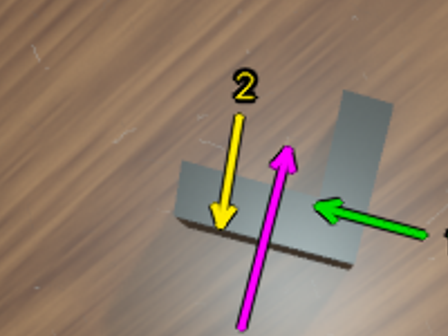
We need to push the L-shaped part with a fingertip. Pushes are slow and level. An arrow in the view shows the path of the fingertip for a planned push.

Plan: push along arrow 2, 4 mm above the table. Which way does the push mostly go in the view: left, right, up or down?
down

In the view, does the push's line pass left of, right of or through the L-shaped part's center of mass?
Left of it

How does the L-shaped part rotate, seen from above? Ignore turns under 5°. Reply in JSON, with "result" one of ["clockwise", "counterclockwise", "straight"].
{"result": "counterclockwise"}
